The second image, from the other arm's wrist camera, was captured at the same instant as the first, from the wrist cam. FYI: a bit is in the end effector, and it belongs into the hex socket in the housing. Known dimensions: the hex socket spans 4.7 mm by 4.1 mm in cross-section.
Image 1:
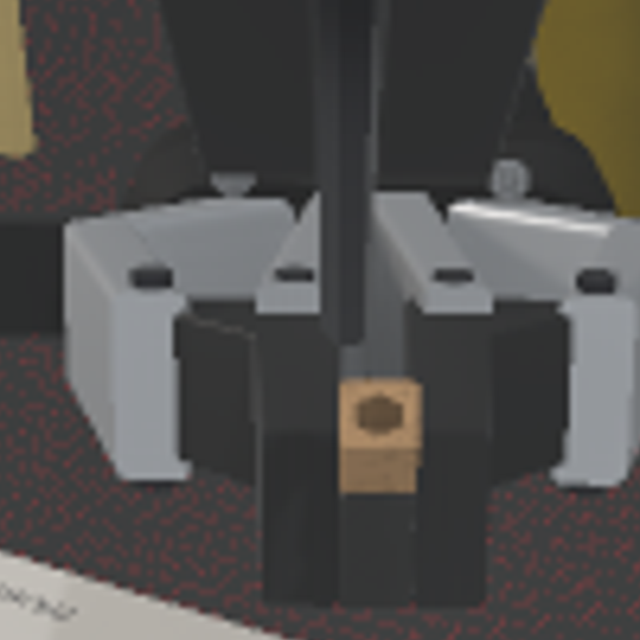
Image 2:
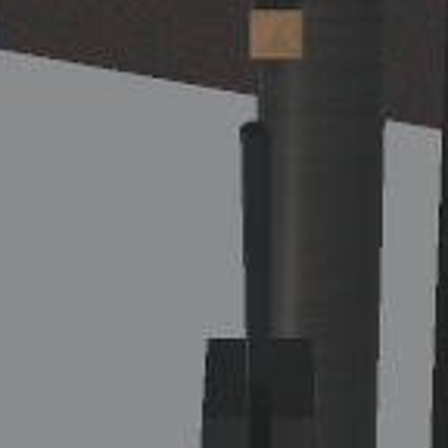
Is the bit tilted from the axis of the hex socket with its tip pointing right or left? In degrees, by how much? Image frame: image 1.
Left, 0.2 degrees
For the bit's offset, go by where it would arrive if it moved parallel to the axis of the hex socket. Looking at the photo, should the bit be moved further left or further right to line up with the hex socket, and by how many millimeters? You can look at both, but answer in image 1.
Further right, 2.9 mm
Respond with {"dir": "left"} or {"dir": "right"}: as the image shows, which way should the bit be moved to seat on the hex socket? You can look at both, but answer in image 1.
{"dir": "right"}
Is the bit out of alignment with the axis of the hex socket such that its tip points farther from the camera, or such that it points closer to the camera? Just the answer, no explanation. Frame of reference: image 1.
Farther
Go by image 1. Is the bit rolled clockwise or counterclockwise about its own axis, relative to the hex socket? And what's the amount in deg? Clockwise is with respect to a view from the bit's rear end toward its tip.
Unclear from this view: probably between 43.0 degrees clockwise and 2.0 degrees clockwise. A closer look or another angle would help.
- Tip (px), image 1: [345, 326]
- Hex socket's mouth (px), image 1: [379, 414]
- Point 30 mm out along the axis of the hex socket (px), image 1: [386, 147]
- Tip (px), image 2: [255, 127]
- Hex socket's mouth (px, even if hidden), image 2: [276, 52]
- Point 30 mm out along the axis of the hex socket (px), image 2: [276, 272]
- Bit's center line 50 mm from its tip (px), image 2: [258, 386]
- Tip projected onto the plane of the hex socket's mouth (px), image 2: [254, 54]
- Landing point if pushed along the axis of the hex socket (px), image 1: [345, 403]
